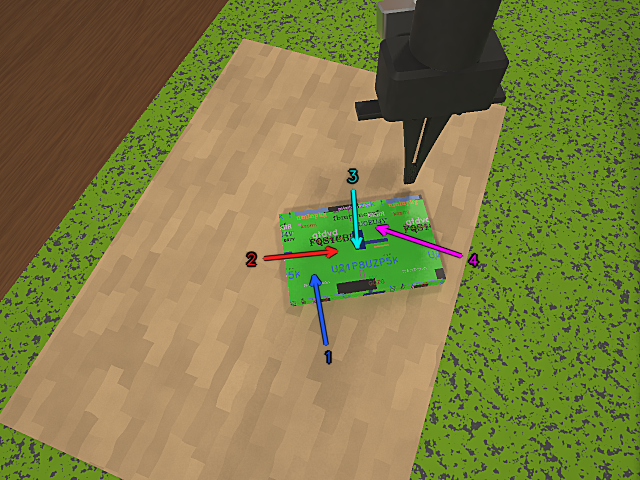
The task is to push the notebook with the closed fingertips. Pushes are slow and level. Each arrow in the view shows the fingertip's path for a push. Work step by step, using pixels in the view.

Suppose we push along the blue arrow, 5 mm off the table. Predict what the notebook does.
Center of mass: (358, 248)
Path: (326, 343) to (314, 276)
Looking along the push, its line passes 43 mm left of the center of mass.
Pushing on the left turns it clockwise.
Answer: It slides, and turns clockwise by about 15° (seen from above).
